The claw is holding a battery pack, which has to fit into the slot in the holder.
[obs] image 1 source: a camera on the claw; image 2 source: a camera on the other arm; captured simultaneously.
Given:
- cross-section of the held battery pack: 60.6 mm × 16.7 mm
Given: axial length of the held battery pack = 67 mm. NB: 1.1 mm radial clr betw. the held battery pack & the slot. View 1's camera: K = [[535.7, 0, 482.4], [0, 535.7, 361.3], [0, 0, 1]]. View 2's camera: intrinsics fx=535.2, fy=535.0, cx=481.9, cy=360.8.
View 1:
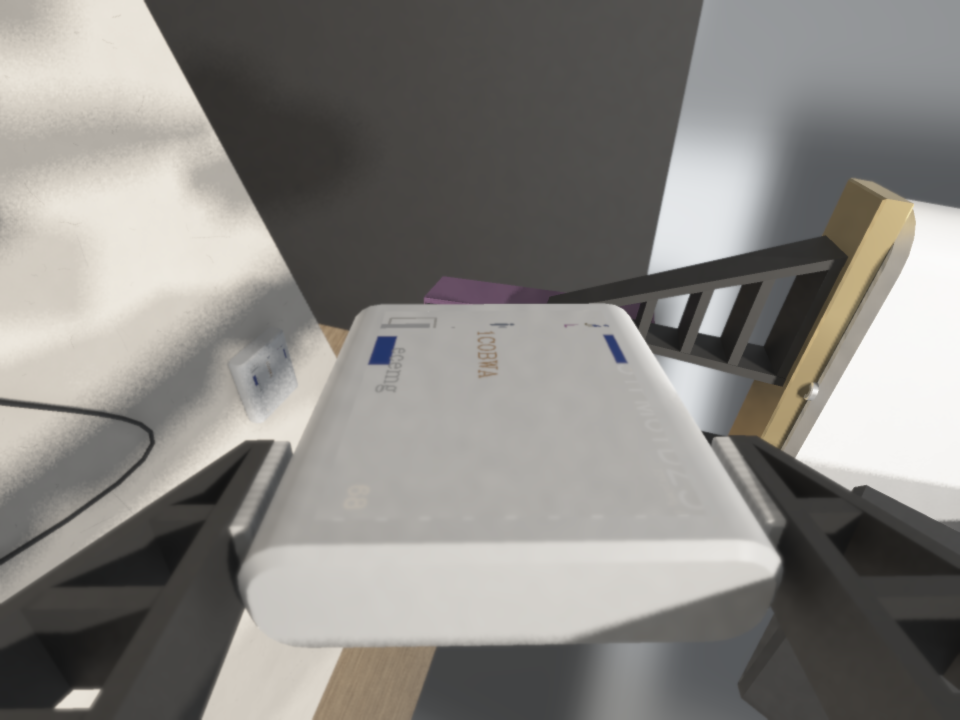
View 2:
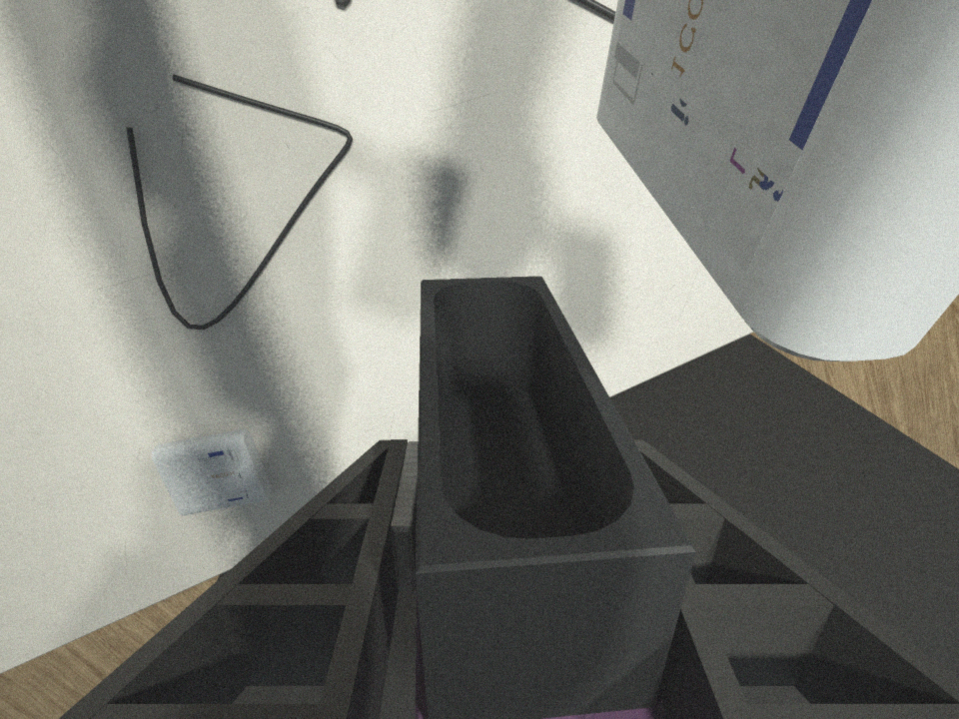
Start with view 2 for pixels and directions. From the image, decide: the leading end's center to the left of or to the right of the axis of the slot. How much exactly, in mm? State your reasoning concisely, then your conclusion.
Leading end at (710, 203), slot at (505, 361)
Gap along the axis ≈ 20.0 mm
Pushed straight in, it lands at (682, 343)
Its miss has a component of 173.5 px to the right
Scale that way ≈ 7.23 px/mm
Offset = 173.5 / 7.23 = 24.0 mm
Answer: 24.0 mm right
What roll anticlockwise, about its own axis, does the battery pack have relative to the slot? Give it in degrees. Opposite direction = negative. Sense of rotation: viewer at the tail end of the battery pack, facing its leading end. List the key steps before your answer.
Across its leading end, its midline runs from (659, 205) to (760, 202)
Matched to the slot, that would run from (658, 204) to (761, 203)
So it's rolled about 2° anticlockwise
Answer: 2
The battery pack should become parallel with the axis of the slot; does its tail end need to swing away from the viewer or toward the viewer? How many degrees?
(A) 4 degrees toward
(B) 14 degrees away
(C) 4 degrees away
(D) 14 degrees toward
B
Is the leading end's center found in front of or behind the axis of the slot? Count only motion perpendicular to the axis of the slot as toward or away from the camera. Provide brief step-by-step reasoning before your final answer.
View 2: leading end at (710, 203), slot at (505, 361)
View 1: leading end at (492, 336), slot at (515, 391)
Let g be the gap along the axis, d the offset away from view 2's camera, and s the offset to the right in view 2
s ≈ 24.0 mm
In view 2 it looks 20.8 mm out along the axis: 0.88 g + 0.47 d - 0.09 s = 20.8
In view 1 it looks -9.0 mm across the axis (right is positive): -1.0 d + 0.1 s = -9.0
Solving: g = 20.0 mm, d = 11.4 mm
Answer: behind
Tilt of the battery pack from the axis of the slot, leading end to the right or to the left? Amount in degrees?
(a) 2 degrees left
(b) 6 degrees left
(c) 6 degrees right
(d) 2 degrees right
b
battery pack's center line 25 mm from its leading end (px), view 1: (497, 399)
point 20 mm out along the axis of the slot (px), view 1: (499, 434)
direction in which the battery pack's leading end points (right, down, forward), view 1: [-0.02, -0.49, 0.87]
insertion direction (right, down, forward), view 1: [0.25, -0.48, 0.84]
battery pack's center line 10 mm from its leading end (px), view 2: (740, 123)
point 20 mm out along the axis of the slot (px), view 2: (508, 214)
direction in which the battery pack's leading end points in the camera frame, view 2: [-0.04, 0.72, 0.70]
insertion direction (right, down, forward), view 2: [0.00, 0.88, 0.48]
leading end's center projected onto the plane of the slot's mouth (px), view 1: (511, 301)
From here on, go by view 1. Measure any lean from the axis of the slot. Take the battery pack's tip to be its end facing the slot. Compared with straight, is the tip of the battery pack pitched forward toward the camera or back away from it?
The tip is pitched back away from the camera.
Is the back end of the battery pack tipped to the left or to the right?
right
